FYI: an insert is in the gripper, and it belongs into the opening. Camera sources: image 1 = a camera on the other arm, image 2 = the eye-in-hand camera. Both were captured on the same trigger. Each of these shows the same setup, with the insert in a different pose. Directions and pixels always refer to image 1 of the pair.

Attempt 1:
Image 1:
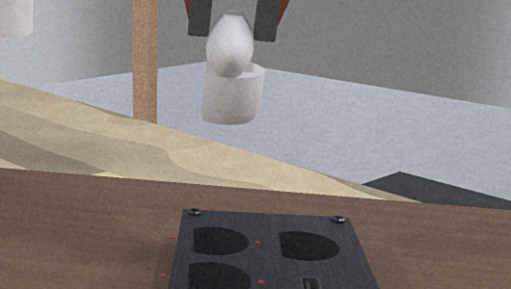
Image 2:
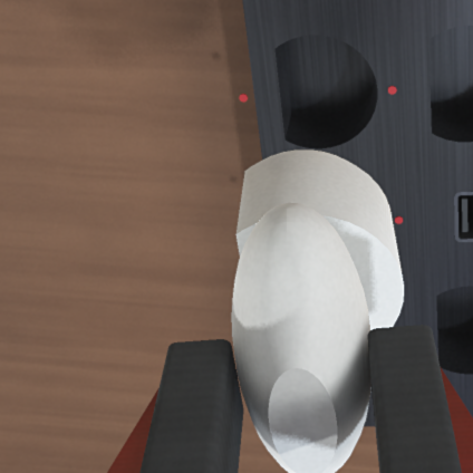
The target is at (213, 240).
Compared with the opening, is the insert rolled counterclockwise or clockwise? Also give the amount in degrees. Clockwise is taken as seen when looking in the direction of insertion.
0 deg
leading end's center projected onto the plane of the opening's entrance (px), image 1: (217, 239)
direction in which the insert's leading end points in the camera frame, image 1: [-0.04, 0.92, 0.39]
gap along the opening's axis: 54 mm

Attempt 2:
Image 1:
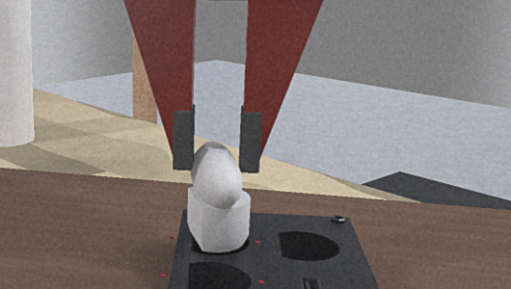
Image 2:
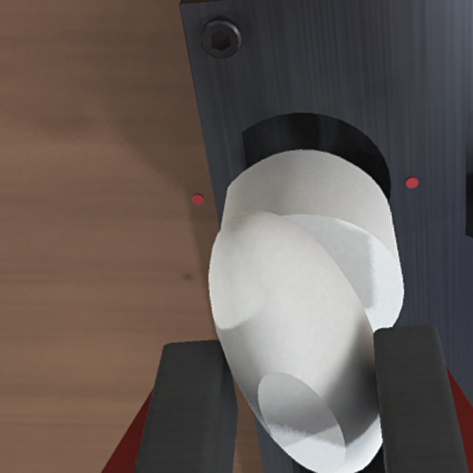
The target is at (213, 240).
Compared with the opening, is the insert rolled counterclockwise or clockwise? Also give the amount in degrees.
counterclockwise, 17 deg
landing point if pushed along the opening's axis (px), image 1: (212, 243)
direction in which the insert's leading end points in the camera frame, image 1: [0.02, 0.96, 0.29]
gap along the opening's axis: 2 mm

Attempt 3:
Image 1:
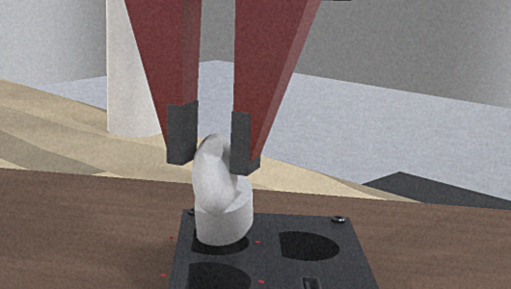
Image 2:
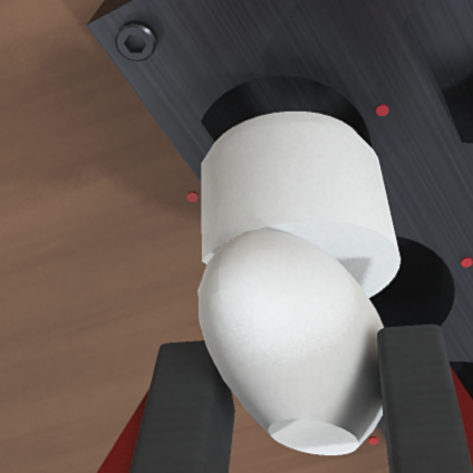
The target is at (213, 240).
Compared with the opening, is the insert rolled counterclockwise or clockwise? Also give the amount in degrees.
0 deg
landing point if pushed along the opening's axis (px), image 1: (218, 238)
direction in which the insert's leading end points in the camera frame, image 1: [0.15, 0.79, 0.60]
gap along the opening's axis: 6 mm

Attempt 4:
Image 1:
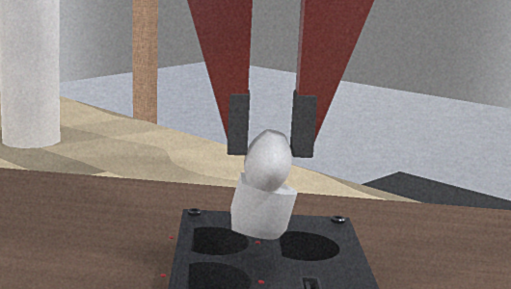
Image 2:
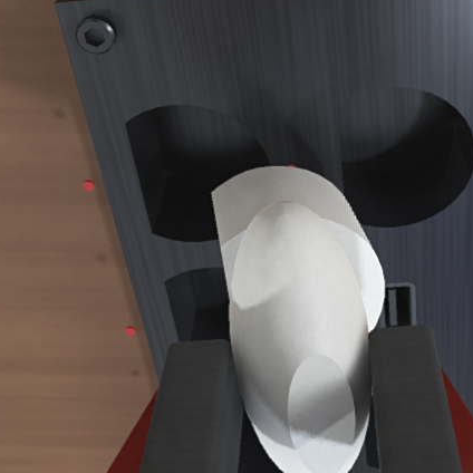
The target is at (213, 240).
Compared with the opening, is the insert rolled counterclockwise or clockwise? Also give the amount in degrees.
0 deg
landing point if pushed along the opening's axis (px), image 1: (247, 248)
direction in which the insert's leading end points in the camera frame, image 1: [-0.22, 0.95, 0.21]
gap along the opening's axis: 9 mm
